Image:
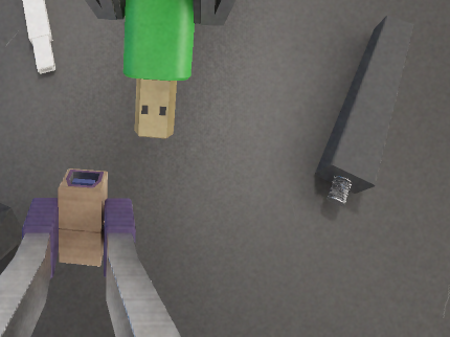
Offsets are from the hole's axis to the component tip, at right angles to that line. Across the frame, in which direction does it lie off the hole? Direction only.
right

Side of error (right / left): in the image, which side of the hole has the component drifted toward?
Right

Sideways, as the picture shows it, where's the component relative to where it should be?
Too far right

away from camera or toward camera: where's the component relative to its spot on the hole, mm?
toward camera, 24.6 mm

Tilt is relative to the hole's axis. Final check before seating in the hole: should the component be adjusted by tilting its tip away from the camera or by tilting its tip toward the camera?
It should be adjusted by tilting its tip 3° away from the camera.

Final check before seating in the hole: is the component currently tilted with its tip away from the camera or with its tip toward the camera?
It is tilted with its tip 3° toward the camera.
